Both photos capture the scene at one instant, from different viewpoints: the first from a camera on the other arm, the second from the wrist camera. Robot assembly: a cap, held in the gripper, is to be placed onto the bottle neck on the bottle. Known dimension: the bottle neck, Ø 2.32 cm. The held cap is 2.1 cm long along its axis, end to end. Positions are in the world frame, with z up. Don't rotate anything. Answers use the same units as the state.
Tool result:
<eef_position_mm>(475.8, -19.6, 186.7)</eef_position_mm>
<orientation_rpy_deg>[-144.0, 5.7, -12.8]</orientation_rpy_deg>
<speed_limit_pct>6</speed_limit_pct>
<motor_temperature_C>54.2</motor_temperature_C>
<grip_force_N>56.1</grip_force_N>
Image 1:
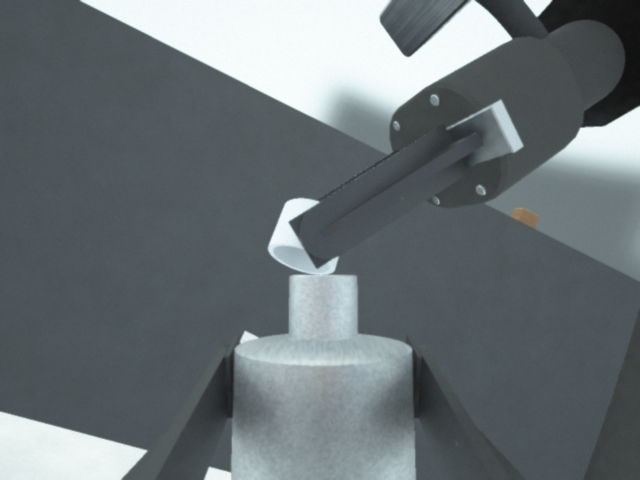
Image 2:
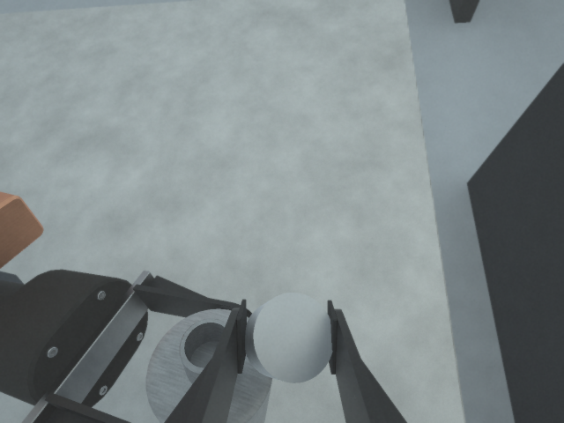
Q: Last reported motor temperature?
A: 54.2 C
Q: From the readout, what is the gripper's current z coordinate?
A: 186.7
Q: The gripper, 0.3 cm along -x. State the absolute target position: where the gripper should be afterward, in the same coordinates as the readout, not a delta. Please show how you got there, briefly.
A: Now at (475.8, -19.6, 186.7)
Move by (-3.0, 0.0, 0.0)
x: 475.8 - 3.0 = 472.8
y: -19.6 + 0.0 = -19.6
z: 186.7 + 0.0 = 186.7
Answer: (472.8, -19.6, 186.7)
